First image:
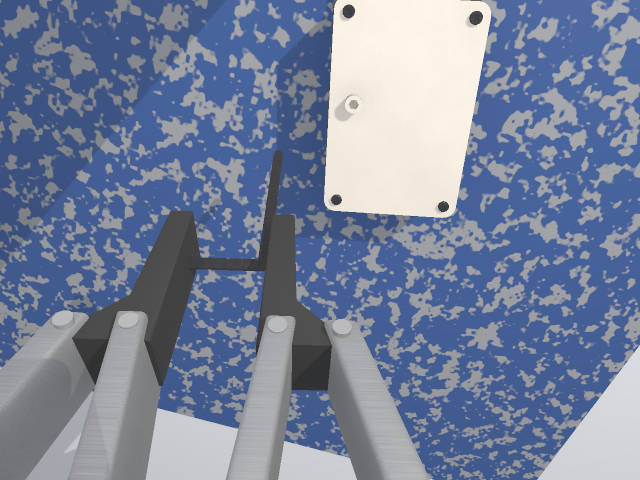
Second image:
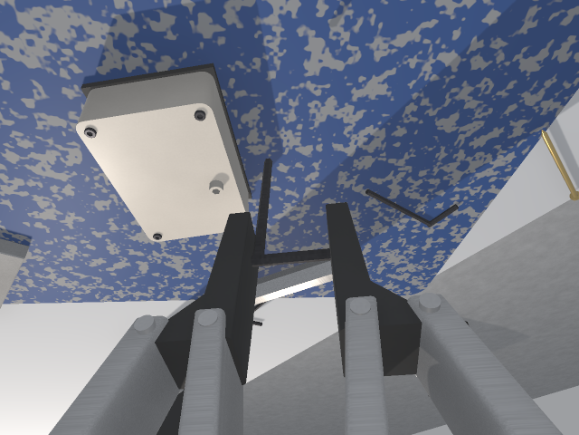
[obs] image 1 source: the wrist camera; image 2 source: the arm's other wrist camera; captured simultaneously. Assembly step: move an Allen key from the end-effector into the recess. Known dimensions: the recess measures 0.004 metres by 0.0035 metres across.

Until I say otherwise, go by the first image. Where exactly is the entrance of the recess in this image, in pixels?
(353, 104)
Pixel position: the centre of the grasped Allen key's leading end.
(278, 153)
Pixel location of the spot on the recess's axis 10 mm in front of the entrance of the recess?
(353, 109)
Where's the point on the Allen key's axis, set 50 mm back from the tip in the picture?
(267, 234)
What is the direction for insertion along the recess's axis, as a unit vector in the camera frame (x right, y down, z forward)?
[0.06, -0.44, 0.90]
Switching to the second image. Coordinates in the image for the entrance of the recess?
(216, 191)
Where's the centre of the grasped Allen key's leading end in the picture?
(268, 161)
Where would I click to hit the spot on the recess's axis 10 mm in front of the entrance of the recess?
(215, 207)
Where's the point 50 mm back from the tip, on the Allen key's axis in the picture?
(260, 232)
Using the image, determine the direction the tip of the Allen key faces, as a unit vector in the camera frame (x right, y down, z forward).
[0.01, -0.59, 0.81]
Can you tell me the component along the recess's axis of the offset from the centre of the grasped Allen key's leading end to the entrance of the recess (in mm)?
5.8 mm
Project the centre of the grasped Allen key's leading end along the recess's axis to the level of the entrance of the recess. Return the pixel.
(267, 152)
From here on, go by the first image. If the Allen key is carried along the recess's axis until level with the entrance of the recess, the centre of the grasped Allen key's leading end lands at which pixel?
(280, 149)
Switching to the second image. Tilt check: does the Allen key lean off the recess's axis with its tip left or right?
right
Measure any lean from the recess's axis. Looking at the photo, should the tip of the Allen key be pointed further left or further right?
It should be pointed further left.
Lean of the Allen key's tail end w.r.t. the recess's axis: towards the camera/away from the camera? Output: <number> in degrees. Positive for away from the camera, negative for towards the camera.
-14
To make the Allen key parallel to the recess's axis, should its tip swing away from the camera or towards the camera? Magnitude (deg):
towards, 14 deg
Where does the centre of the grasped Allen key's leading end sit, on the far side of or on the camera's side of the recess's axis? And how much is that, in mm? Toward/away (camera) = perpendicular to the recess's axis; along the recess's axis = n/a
camera's side, 25.2 mm
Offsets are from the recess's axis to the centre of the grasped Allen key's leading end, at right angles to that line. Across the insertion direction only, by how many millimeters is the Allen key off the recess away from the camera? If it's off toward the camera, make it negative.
-25.2 mm
